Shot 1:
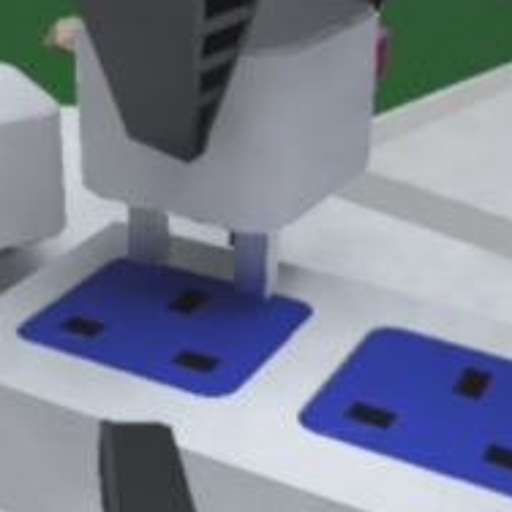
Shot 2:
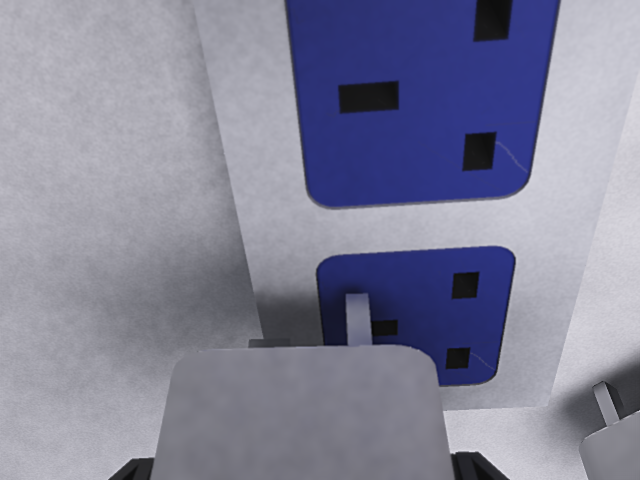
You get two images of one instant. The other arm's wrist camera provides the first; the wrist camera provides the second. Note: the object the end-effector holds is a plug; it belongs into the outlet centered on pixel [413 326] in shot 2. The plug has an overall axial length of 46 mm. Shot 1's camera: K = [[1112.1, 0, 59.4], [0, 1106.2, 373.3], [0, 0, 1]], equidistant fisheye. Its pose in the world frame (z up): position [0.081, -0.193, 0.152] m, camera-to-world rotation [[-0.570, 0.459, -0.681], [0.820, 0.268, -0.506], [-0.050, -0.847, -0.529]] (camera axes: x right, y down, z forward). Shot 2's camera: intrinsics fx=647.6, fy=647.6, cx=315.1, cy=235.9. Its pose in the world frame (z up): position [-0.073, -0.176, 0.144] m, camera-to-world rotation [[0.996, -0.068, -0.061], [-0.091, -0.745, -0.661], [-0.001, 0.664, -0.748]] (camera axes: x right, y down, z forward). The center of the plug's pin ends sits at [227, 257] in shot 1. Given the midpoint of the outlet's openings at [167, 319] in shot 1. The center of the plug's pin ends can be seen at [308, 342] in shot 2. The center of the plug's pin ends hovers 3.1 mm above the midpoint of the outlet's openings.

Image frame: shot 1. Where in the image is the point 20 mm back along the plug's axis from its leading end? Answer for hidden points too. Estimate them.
[229, 155]
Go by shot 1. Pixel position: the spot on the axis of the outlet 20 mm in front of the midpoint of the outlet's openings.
[166, 212]
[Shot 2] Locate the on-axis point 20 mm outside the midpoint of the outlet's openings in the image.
[426, 413]
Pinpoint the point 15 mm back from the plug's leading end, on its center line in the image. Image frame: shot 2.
[307, 408]
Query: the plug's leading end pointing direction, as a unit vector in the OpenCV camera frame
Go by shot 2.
[0.00, -0.66, 0.75]
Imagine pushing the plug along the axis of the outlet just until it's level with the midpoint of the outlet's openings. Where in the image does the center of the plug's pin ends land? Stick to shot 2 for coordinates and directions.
[308, 330]
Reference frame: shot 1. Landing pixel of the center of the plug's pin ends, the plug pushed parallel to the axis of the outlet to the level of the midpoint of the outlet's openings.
[227, 272]
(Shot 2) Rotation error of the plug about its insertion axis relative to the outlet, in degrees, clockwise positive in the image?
+2
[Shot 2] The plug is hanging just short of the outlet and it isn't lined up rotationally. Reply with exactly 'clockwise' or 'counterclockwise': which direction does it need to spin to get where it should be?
counterclockwise
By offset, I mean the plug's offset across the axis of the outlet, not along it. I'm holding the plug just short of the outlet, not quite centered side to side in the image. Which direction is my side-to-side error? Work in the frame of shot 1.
Rightward.
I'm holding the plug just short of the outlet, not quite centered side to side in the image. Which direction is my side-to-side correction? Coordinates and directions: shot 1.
Leftward.
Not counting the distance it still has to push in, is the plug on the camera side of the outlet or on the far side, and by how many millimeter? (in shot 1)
On the far side, 18.1 mm.
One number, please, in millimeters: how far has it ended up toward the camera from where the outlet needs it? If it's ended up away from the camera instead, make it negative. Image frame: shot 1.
-18.1 mm
